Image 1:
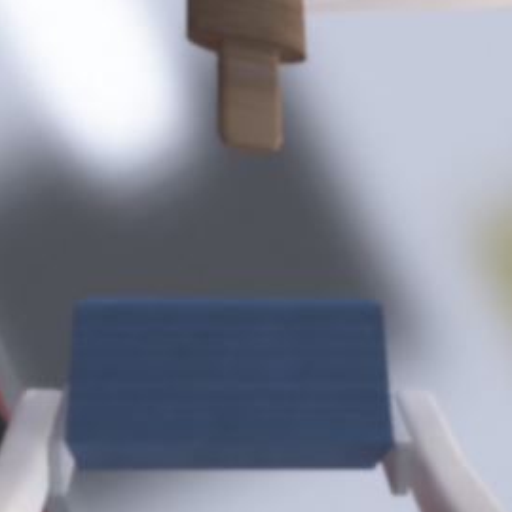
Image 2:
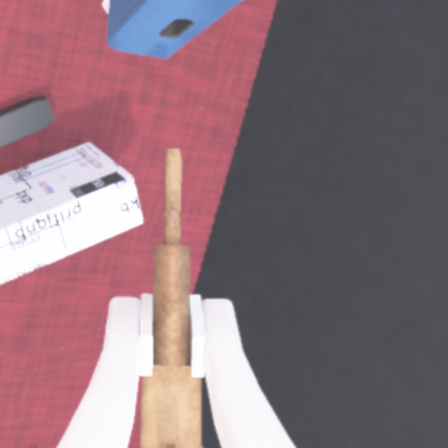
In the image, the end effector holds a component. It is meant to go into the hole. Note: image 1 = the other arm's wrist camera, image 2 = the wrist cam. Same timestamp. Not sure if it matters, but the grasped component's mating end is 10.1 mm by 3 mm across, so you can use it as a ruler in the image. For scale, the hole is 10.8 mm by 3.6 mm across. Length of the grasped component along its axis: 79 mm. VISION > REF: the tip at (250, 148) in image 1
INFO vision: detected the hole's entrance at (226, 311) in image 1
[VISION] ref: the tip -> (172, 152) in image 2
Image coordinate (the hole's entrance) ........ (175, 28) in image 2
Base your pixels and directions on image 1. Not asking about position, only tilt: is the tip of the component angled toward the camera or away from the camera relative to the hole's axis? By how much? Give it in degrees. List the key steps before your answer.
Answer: Tip at (250, 148)
20 mm back along its center line: (246, 35)
If it were straight, that would be at (247, 39)
The difference has a component of 3.4 px toward the camera
At about 3.82 px/mm, that's 3.4 / 3.82 = 0.9 mm
Its tail end leans asin(0.9 / 20) = 3° that way, so its tip points away from the camera
Final answer: 3 deg away
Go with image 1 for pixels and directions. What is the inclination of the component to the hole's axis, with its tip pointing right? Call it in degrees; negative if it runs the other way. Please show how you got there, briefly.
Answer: Tip at (250, 148)
20 mm back along its center line: (246, 35)
If it were straight, that would be at (247, 39)
The difference has a component of 0.5 px left
At about 6.33 px/mm, that's 0.5 / 6.33 = 0.1 mm
Its tail end leans asin(0.1 / 20) = 0° that way
Final answer: 0
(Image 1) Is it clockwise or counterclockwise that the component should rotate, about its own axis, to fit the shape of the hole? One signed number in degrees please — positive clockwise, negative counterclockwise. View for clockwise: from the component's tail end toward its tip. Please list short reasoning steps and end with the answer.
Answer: Across its tip, its midline runs from (224, 144) to (274, 152)
Matched to the hole, that would run from (222, 148) to (277, 148)
So it's rolled about 20° counterclockwise
Final answer: 20
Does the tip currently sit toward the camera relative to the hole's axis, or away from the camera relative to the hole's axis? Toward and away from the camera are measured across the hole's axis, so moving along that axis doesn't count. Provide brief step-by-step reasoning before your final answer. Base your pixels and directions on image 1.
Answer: Image 1: tip at (250, 148), hole at (226, 311)
Image 2: tip at (172, 152), hole at (175, 28)
Let g be the gap along the axis, d the offset away from image 1's camera, and s the offset to the right in image 1
s ≈ 3.8 mm
In image 1 it looks 24.1 mm out along the axis: 0.94 g - 0.35 d + 0.01 s = 24.1
In image 2 it looks 0.6 mm across the axis (right is positive): -0.92 d + 0.4 s = 0.6
Solving: g = 26.0 mm, d = 1.0 mm
Final answer: away
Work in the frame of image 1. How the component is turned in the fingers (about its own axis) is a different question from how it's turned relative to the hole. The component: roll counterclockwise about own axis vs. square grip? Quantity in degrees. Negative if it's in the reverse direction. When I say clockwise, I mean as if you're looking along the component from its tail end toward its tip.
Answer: 0
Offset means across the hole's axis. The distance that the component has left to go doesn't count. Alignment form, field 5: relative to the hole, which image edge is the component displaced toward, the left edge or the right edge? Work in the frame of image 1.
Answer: Right edge
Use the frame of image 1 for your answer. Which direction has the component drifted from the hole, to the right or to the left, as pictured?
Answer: It has drifted to the right.
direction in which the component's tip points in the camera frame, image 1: [0.01, 0.91, -0.41]
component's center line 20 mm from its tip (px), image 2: (171, 259)
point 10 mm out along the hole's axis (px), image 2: (173, 76)
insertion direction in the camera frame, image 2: [0.06, -0.98, 0.19]
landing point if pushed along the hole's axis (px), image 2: (179, 21)
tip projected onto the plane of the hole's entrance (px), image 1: (253, 313)
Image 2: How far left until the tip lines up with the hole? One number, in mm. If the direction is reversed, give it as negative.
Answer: 0.6
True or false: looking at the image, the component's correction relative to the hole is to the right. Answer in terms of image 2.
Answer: False
